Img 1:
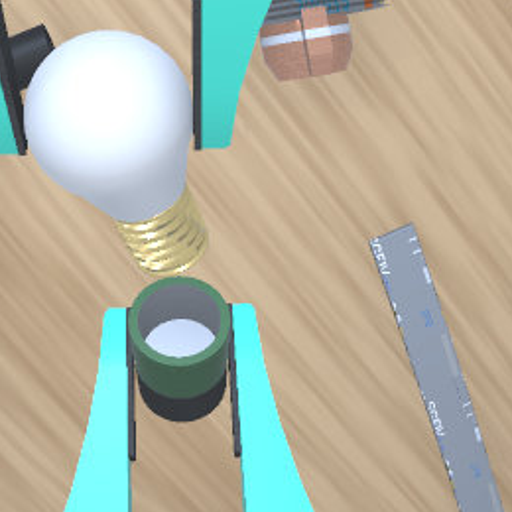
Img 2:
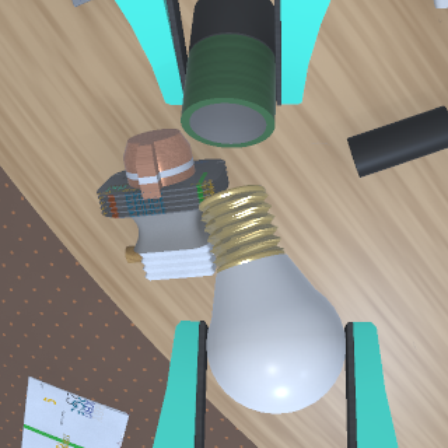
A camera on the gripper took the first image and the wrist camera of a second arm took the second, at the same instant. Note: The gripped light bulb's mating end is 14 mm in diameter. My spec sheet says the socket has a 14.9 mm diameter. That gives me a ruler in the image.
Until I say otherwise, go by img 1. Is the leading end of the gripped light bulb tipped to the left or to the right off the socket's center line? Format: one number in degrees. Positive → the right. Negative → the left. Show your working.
Leading end at [172, 248]
30 mm back along its center line: [108, 115]
If it were straight, that would be at [166, 137]
The difference has a component of 58.4 px to the left
At about 6.75 px/mm, that's 58.4 / 6.75 = 8.7 mm
Its tail end leans asin(8.7 / 30) = 17° that way, so its leading end points to the right
Answer: +17
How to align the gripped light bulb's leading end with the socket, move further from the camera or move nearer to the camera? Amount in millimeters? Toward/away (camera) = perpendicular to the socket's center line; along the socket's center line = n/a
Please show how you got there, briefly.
Img 1: leading end at [172, 248], socket at [179, 319]
Img 2: leading end at [231, 196], socket at [227, 124]
Let g be the gap along the axis, d the offset away from img 1's camera, and s the offset to the right in img 1
s ≈ -0.5 mm
In img 1 it looks 12.3 mm out along the axis: 0.46 g + 0.89 d = 12.3
In img 2 it looks 13.9 mm out along the axis: 0.85 g + 0.52 d + 0.07 s = 13.9
Solving: g = 11.6 mm, d = 7.8 mm
Answer: Nearer, 7.8 mm
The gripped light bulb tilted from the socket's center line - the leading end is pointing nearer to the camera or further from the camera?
Nearer
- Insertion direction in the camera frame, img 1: [0.00, 0.64, 0.77]
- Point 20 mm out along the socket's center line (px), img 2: [222, 220]
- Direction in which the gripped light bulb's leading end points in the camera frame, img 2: [-0.29, -0.90, 0.33]
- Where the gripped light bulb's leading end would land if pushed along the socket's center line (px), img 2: [234, 145]
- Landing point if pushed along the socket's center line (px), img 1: [174, 281]
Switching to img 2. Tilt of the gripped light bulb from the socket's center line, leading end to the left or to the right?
Left
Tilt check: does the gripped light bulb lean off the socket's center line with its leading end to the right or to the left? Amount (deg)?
Left, 18°
